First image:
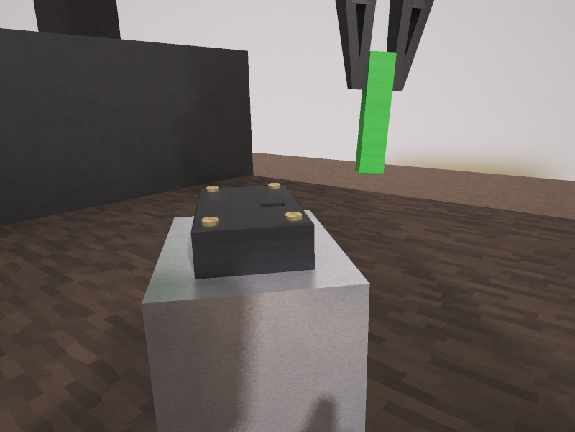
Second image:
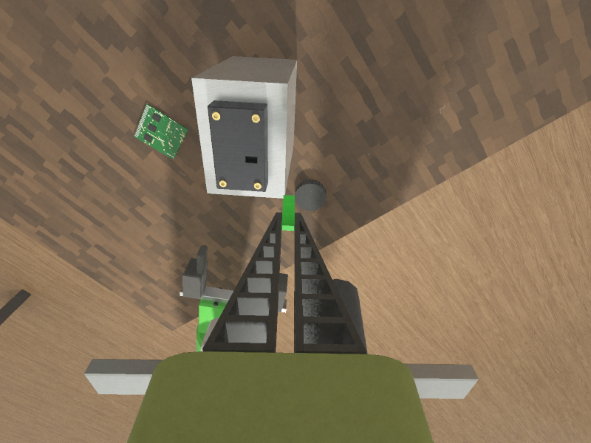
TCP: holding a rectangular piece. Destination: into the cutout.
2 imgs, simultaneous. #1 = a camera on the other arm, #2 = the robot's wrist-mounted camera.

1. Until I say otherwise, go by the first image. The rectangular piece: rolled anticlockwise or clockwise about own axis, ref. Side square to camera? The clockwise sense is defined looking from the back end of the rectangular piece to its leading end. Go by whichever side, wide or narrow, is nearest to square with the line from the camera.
Anticlockwise

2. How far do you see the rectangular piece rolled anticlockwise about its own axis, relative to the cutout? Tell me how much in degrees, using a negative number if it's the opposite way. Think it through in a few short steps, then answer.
Across its leading end, its midline runs from [356, 172] to [380, 172]
Matched to the cutout, that would run from [356, 172] to [380, 172]
So it's rolled about 0°
Answer: 0

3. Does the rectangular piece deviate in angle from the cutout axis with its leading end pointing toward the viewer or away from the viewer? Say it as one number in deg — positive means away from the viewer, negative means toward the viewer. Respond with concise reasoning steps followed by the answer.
If it were straight, the rectangular piece would be seen about 80° from end-on
It's seen about 80° from end-on
Its back end leans 80 - 80 = 0°
Answer: 0

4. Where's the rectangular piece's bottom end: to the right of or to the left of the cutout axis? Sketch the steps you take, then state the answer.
Leading end at [368, 172], cutout at [272, 204]
Gap along the axis ≈ 13.4 mm
Pushed straight in, it lands at [367, 214]
Its miss has a component of 94.8 px to the right
Scale that way ≈ 2.99 px/mm
Offset = 94.8 / 2.99 = 31.7 mm
Answer: Right

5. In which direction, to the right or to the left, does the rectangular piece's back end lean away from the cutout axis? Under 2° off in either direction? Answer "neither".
Right

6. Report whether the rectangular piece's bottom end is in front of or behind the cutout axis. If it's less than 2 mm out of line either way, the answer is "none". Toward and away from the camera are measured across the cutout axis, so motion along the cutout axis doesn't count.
In front

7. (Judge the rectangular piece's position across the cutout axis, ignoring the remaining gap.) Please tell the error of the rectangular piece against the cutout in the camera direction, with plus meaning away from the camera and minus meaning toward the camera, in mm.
-13.6 mm

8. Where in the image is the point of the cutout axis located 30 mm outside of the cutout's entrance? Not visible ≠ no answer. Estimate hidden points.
[269, 117]

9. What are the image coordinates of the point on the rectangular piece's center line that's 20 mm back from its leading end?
[375, 105]

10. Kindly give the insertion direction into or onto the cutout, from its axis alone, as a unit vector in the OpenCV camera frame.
[0.02, 0.96, 0.27]

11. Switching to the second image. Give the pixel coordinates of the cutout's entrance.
[251, 160]

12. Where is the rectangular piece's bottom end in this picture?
[288, 197]

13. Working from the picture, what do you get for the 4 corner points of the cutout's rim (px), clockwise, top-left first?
[245, 156], [256, 157], [257, 163], [245, 162]

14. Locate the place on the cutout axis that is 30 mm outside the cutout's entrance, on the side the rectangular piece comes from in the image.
[242, 179]

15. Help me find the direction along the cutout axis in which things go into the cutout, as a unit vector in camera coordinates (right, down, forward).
[0.06, -0.57, 0.82]

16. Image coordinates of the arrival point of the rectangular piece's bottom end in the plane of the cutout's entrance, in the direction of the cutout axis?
[290, 188]

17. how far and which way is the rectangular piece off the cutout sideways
32.0 mm right

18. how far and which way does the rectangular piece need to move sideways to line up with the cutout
32.0 mm left
